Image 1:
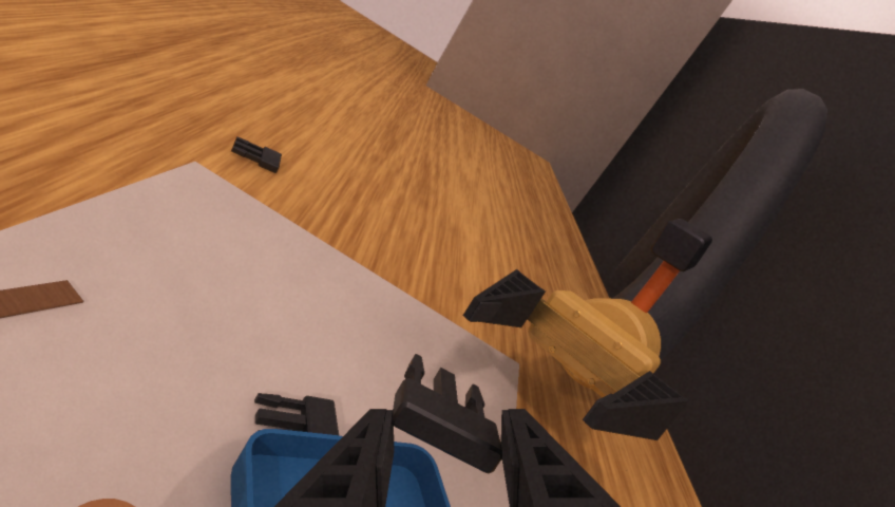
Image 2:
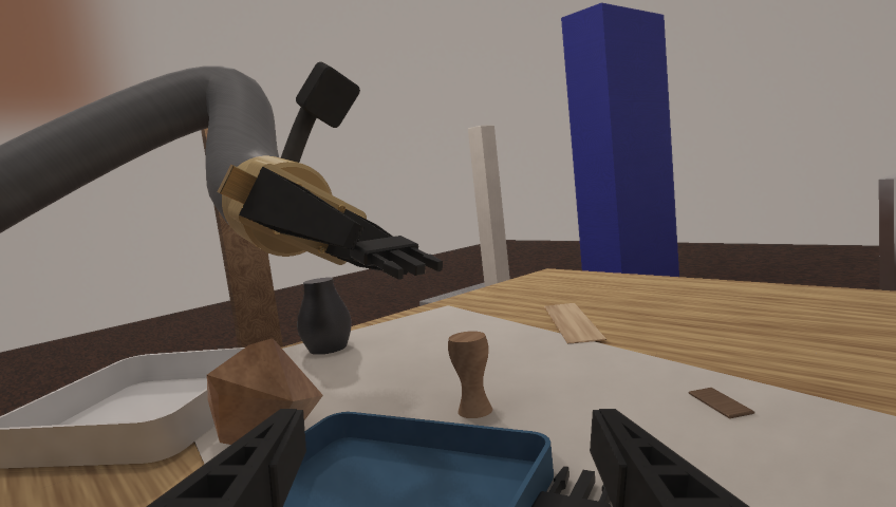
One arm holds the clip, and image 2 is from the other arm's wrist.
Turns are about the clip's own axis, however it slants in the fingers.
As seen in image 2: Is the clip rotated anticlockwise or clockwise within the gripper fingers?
anticlockwise

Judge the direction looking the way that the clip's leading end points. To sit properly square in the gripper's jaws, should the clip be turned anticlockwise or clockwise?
anticlockwise

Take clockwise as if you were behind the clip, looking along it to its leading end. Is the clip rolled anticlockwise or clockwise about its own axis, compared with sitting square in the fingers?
clockwise

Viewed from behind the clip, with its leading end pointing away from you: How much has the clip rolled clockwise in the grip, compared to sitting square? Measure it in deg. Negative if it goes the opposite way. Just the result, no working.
30
